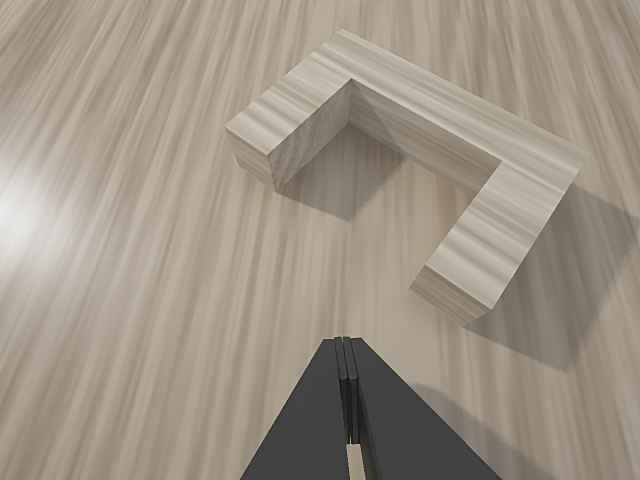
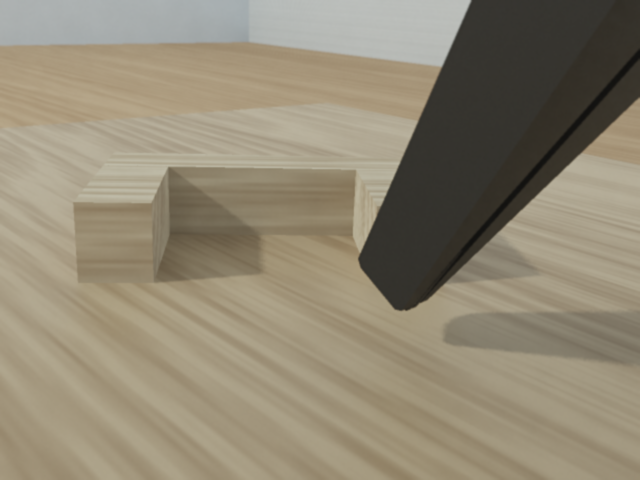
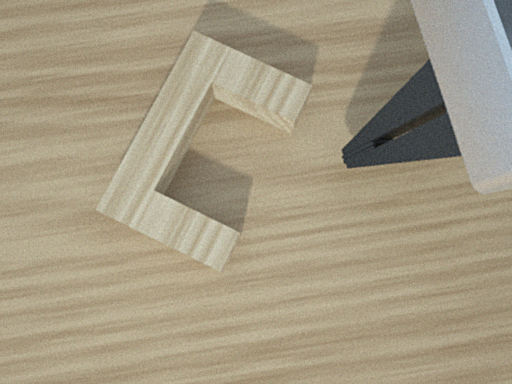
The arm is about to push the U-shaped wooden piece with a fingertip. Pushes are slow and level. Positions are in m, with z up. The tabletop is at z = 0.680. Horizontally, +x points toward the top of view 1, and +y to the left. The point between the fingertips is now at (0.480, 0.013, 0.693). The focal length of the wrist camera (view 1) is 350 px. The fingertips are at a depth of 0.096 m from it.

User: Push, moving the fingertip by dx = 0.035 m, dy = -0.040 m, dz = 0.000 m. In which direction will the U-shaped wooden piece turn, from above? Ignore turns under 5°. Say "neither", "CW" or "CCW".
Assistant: CCW
